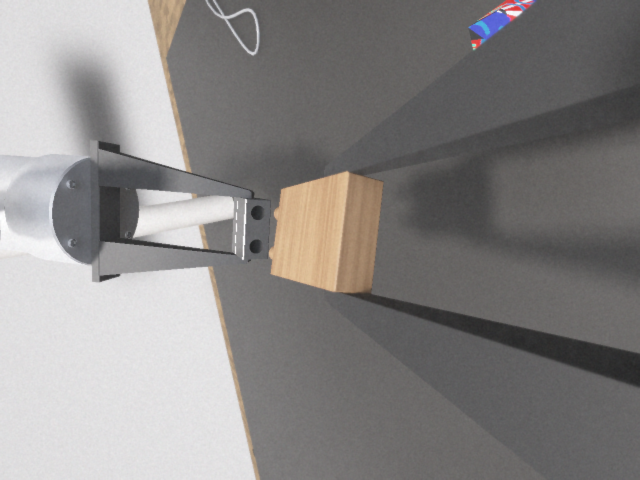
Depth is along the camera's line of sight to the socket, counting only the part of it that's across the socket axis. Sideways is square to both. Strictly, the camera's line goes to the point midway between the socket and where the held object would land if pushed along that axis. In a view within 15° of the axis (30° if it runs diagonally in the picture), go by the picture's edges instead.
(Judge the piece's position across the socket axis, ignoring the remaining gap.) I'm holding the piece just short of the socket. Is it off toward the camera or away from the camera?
It's off toward the camera.

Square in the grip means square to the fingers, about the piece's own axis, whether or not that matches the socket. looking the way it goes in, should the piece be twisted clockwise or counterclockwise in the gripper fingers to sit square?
counterclockwise

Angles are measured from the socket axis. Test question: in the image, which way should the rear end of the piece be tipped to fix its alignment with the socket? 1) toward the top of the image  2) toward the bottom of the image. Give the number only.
2

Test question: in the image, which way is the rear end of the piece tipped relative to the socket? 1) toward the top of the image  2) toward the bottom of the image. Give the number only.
1

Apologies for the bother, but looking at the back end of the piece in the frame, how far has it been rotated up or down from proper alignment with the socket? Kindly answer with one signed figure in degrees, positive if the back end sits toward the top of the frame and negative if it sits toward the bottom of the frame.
+8°

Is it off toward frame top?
Yes

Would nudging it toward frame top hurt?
Yes

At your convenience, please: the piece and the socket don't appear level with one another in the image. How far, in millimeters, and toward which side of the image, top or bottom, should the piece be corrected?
Toward the bottom, 2.3 mm

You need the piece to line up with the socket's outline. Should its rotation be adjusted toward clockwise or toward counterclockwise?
It should be adjusted toward counterclockwise.

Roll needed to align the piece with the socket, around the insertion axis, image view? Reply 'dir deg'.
ccw 7

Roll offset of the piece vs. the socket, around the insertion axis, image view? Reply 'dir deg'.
cw 7
